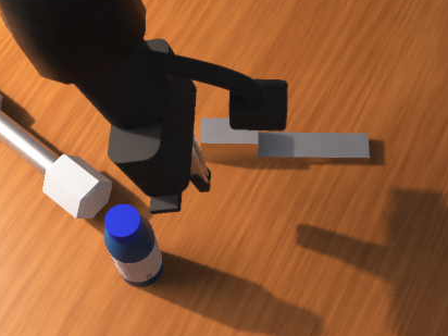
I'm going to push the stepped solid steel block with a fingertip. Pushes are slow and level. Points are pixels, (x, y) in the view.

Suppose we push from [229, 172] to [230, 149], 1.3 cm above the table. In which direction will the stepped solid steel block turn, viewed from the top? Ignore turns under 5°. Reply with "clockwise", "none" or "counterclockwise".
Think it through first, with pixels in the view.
In the view, it goes mostly up.
The center of mass is at [262, 143].
The push's line passes left of the center of mass.
Pushing up, left of the center of mass, turns it clockwise.
Answer: clockwise
